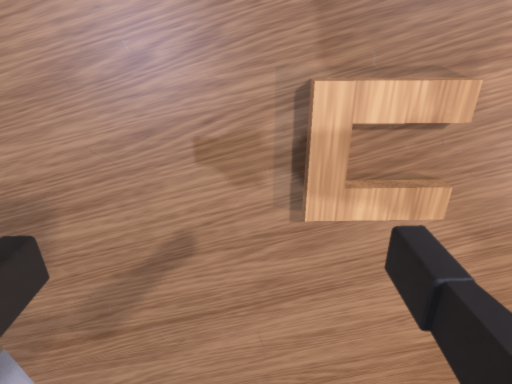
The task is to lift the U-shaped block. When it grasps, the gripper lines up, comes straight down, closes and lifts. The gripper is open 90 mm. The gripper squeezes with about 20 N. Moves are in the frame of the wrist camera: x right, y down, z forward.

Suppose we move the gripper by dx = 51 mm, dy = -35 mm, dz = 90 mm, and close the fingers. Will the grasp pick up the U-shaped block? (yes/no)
yes
